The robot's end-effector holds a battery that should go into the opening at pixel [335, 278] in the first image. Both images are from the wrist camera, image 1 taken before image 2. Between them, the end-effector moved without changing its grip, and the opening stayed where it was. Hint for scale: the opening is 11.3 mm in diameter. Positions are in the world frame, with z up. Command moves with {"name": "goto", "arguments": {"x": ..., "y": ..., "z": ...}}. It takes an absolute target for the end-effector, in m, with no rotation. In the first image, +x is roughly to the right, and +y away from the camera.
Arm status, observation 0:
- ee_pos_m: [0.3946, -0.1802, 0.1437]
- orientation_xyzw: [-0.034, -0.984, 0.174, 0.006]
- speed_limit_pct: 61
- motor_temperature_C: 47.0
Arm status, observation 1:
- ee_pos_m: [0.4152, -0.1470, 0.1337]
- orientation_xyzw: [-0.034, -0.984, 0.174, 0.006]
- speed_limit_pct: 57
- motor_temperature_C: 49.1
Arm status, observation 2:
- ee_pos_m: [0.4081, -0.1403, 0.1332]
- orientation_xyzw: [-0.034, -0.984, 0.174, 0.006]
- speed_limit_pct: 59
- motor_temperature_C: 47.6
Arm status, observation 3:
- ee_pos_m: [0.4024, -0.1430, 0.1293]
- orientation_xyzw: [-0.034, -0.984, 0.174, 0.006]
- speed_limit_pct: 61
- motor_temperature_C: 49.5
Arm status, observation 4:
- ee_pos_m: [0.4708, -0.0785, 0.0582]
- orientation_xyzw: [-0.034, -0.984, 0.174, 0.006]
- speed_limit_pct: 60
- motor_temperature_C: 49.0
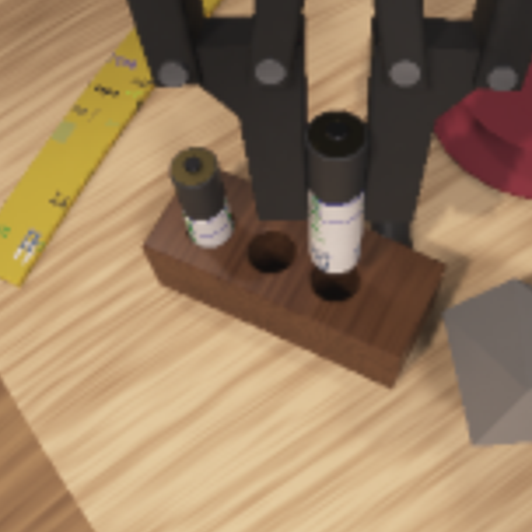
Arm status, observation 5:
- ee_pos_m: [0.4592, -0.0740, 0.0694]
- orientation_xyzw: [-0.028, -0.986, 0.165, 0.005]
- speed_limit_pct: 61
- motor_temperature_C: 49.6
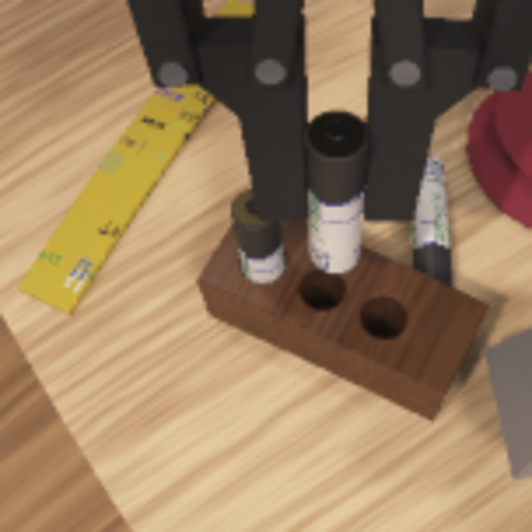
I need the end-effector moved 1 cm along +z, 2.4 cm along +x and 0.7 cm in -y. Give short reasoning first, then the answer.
Now at [0.4592, -0.0740, 0.0694]
Move by [0.0240, -0.0070, 0.0100]
x: 0.4592 + 0.0240 = 0.4832
y: -0.0740 - 0.0070 = -0.0810
z: 0.0694 + 0.0100 = 0.0794
Answer: {"name": "goto", "arguments": {"x": 0.4832, "y": -0.0810, "z": 0.0794}}
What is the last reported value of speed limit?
61%
